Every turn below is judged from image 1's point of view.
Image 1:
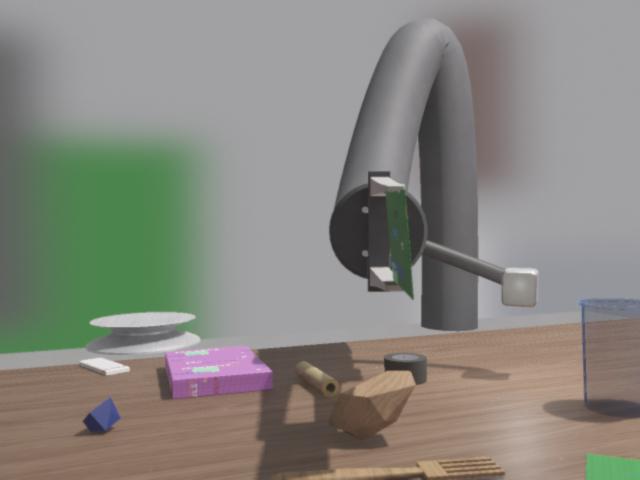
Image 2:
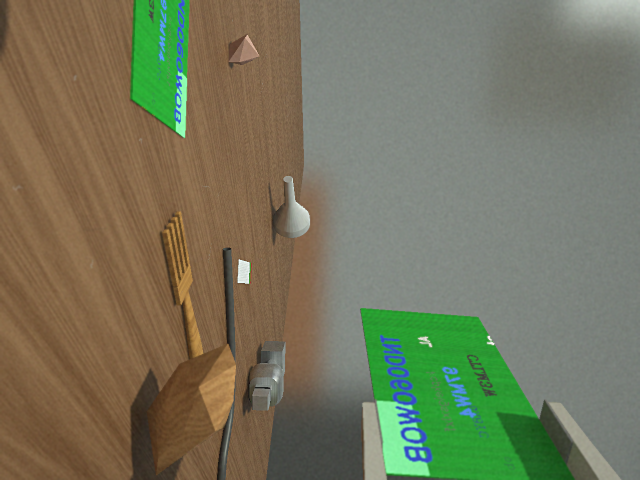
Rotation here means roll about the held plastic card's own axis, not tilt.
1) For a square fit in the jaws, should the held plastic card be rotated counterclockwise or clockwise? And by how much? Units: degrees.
5.1° clockwise
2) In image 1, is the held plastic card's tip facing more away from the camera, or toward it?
toward
